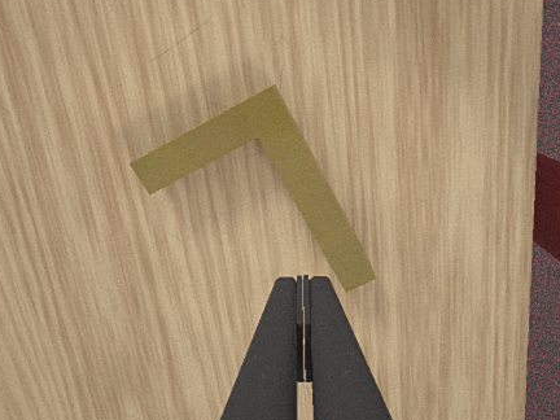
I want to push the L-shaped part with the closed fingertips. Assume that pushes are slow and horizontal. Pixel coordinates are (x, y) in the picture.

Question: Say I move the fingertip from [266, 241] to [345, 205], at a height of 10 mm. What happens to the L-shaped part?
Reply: It slides, and turns counterclockwise by about 25° (seen from above).

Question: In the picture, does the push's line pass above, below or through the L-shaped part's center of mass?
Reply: Below it

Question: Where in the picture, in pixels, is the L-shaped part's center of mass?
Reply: [272, 175]
